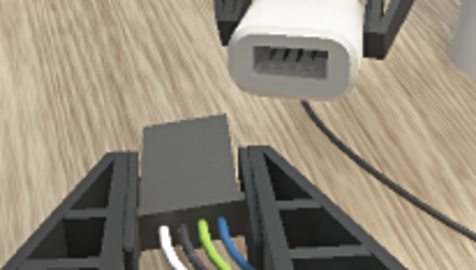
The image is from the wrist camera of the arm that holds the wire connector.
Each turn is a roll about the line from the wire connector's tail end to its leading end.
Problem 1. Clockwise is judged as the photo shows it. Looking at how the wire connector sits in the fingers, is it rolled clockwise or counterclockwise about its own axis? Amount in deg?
7 degrees counterclockwise
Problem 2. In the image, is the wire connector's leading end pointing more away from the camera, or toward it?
Away
